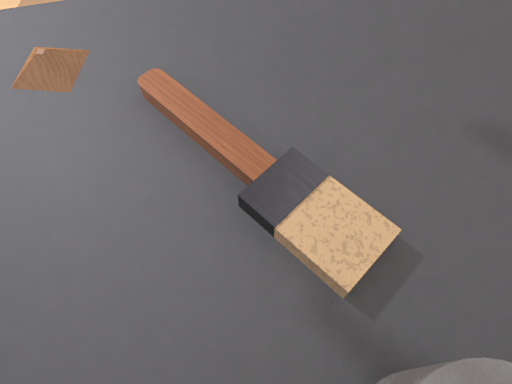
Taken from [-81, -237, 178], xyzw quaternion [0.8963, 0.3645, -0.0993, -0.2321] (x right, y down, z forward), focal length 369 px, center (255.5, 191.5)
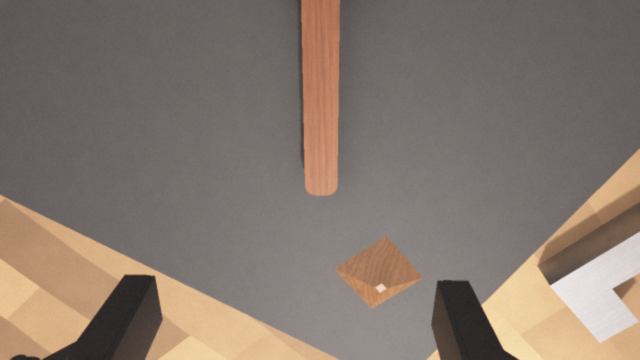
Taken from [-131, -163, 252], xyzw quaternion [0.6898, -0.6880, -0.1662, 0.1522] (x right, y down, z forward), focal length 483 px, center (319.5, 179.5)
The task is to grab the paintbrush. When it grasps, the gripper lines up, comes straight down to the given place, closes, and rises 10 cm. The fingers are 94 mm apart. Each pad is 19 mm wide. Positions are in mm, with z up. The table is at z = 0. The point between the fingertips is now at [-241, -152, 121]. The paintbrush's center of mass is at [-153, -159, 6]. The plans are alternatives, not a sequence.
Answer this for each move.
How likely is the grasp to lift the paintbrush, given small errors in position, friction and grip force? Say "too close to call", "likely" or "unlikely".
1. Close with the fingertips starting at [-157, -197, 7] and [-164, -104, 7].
likely
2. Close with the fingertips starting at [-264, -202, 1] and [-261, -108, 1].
too close to call
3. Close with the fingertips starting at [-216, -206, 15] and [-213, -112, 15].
unlikely
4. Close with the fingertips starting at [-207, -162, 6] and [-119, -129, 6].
unlikely
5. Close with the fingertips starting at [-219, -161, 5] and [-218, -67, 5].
unlikely
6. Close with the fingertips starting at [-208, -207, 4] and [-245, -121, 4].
likely
